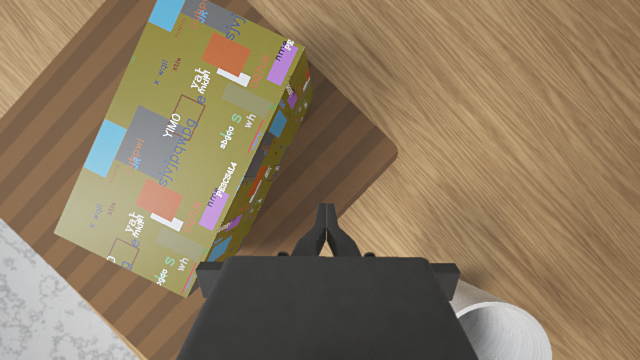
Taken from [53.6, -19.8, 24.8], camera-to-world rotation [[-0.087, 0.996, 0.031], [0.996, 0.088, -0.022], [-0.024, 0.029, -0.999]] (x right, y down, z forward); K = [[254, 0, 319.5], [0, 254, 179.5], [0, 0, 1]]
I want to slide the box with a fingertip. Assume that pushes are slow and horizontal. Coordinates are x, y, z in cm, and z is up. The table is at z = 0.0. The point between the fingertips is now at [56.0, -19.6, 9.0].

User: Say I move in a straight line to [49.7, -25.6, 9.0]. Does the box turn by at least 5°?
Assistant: Yes
